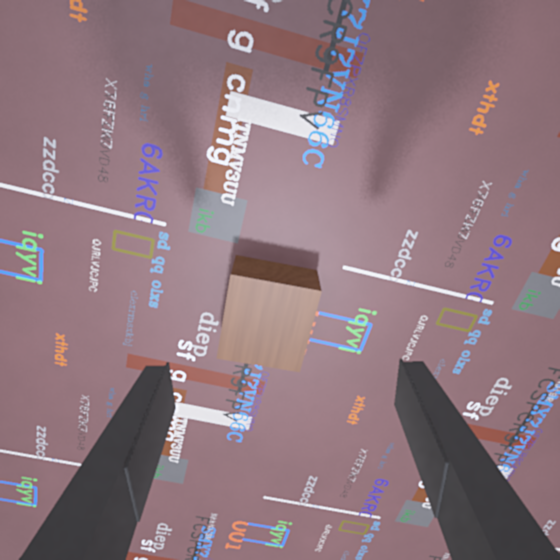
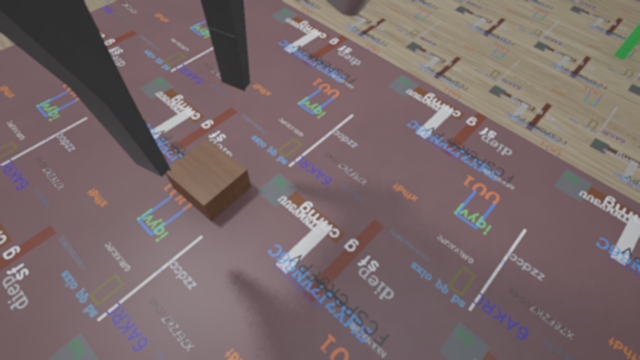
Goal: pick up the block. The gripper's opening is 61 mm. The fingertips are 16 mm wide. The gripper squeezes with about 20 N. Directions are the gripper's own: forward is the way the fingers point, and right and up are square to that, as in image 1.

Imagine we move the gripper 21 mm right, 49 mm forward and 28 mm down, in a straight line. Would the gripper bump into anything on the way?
No

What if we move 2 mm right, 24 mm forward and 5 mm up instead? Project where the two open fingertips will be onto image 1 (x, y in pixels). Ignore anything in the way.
(192, 325) and (384, 322)

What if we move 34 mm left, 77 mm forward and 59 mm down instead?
(154, 381) and (277, 379)

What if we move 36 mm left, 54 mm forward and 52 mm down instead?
(134, 402) and (272, 400)
